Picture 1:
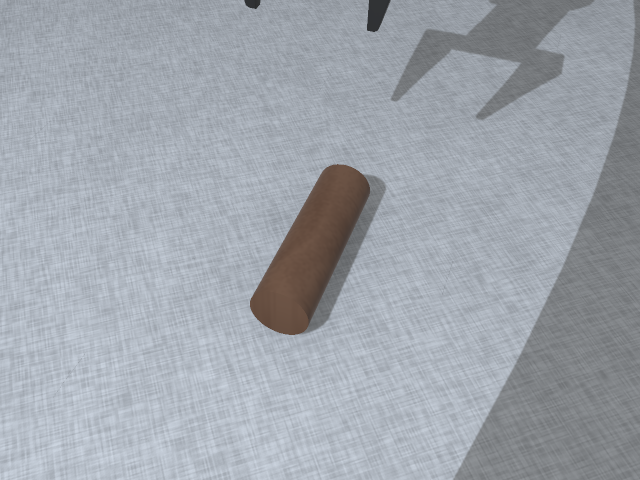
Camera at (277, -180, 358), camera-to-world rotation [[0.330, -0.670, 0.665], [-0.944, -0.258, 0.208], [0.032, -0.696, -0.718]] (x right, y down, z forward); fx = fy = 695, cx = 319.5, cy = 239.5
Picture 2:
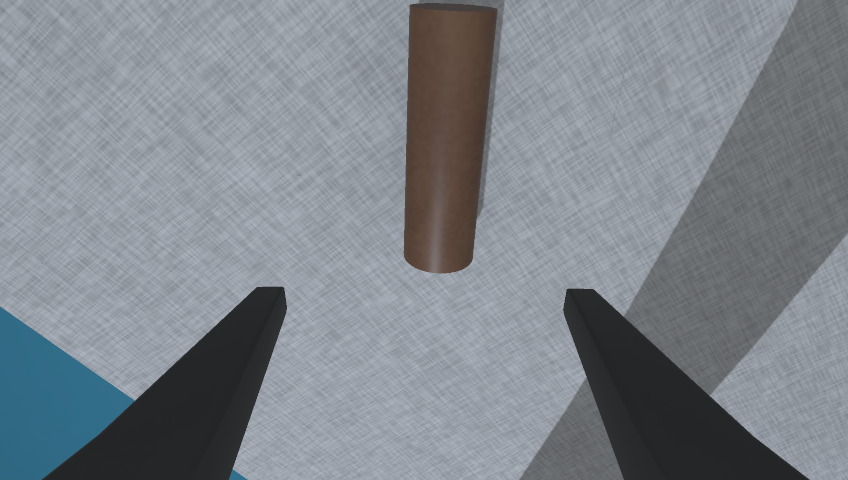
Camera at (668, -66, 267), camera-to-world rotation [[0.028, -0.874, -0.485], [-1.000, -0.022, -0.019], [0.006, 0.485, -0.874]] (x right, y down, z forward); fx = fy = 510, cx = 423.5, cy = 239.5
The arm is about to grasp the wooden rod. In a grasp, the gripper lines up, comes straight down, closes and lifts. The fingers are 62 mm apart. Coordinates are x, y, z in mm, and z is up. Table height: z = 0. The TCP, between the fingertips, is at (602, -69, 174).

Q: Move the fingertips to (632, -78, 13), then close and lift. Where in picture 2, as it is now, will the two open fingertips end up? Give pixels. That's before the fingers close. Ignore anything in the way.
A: (378, 43) and (509, 44)

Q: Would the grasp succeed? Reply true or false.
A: true

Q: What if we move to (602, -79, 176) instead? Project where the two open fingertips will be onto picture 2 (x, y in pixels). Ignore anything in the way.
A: (330, 304) and (613, 305)

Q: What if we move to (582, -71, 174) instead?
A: (305, 366) and (562, 367)

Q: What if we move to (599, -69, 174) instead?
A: (286, 307) and (562, 309)

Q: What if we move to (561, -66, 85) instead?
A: (339, 253) and (488, 254)

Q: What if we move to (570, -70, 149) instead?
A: (320, 334) and (531, 336)

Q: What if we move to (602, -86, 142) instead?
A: (376, 231) and (599, 233)

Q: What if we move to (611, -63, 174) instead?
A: (254, 261) and (545, 264)
